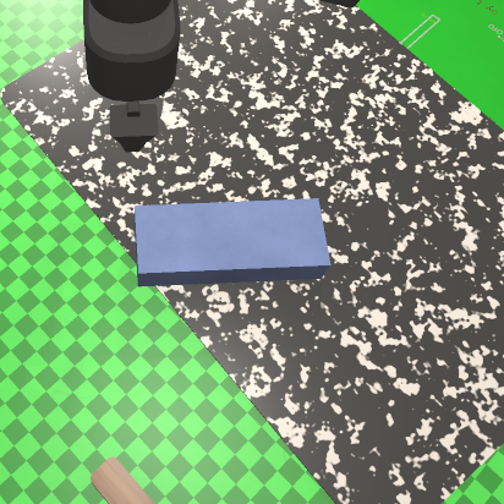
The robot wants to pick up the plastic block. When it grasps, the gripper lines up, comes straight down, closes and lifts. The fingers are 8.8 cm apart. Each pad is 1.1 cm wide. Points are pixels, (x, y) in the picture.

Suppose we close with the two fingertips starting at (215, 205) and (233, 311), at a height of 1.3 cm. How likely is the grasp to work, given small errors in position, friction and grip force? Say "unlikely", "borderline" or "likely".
likely
